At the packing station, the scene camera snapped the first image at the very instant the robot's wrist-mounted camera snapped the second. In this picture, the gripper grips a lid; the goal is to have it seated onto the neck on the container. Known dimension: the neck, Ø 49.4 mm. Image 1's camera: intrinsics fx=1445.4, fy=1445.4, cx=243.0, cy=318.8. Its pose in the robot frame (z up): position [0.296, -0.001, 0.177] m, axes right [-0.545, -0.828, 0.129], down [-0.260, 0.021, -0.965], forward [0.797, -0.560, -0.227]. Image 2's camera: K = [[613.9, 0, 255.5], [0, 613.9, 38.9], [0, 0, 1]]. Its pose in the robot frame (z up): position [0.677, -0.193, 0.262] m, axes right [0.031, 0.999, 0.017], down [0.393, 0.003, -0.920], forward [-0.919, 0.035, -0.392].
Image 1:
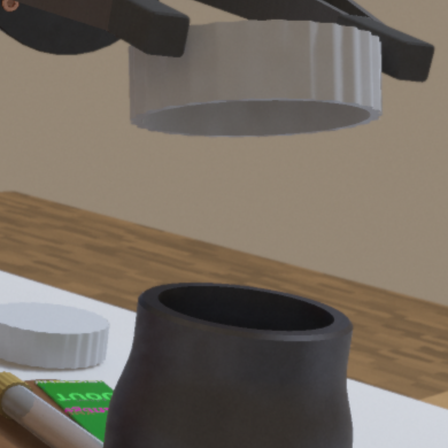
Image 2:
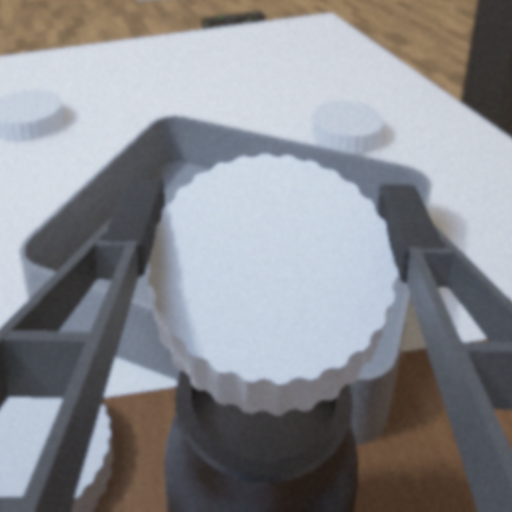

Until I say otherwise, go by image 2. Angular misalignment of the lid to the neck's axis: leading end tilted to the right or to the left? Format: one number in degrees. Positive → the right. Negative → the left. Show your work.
Leading end at [269, 287]
10 mm back along its center line: [271, 265]
If it were straight, that would be at [270, 255]
The difference has a component of 0.6 px to the right
At about 4.25 px/mm, that's 0.6 / 4.25 = 0.1 mm
Its tail end leans asin(0.1 / 10) = 1° that way, so its leading end points to the left
Answer: -1
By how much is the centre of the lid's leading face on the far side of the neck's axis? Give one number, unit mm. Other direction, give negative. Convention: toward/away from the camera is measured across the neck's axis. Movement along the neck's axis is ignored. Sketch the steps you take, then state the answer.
Image 2: leading end at [269, 287], neck at [263, 387]
Image 1: leading end at [256, 119], neck at [246, 307]
Let g be the gap along the axis, d the offset away from image 2's camera, and s the offset to the right in image 2
s ≈ 0.8 mm
In image 2 it looks 21.3 mm out along the axis: 0.61 g + 0.79 d = 21.3
In image 1 it looks 41.9 mm out along the axis: 0.98 g - 0.19 d - 0.11 s = 41.9
Solving: g = 41.8 mm, d = -5.3 mm
Answer: -5.3
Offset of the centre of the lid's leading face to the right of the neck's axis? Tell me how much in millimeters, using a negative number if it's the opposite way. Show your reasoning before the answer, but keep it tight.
Leading end at [269, 287], neck at [263, 387]
Gap along the axis ≈ 42.0 mm
Pushed straight on, it lands at [265, 405]
Its miss has a component of 2.8 px to the right
Scale that way ≈ 3.64 px/mm
Offset = 2.8 / 3.64 = 0.8 mm
Answer: 0.8
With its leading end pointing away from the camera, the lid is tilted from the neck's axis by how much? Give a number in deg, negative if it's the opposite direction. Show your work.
Leading end at [269, 287]
10 mm back along its center line: [271, 265]
If it were straight, that would be at [270, 255]
The difference has a component of 8.8 px nearer to the camera
At about 3.07 px/mm, that's 8.8 / 3.07 = 2.9 mm
Its tail end leans asin(2.9 / 10) = 17° that way, so its leading end points further from the camera
Answer: 17
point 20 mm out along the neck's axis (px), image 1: [257, 220]
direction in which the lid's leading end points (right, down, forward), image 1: [0.03, 1.00, -0.01]
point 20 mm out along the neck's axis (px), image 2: [265, 334]
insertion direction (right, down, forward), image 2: [-0.02, 0.92, 0.39]
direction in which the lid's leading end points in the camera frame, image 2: [-0.02, 0.77, 0.64]
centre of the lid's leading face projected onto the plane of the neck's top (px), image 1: [232, 301]
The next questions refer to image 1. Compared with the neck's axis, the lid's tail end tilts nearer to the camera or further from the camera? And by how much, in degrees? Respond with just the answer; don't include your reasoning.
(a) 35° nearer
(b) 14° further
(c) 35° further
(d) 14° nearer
b
